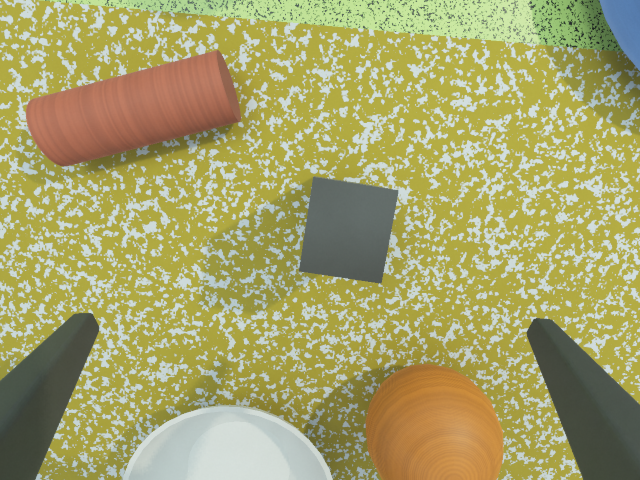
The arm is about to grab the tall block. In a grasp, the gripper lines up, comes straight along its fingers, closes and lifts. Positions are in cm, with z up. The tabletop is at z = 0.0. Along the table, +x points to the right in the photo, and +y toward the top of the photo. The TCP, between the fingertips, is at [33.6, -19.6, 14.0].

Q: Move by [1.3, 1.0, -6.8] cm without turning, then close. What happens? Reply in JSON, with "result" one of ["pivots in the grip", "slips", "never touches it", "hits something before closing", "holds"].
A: {"result": "holds"}
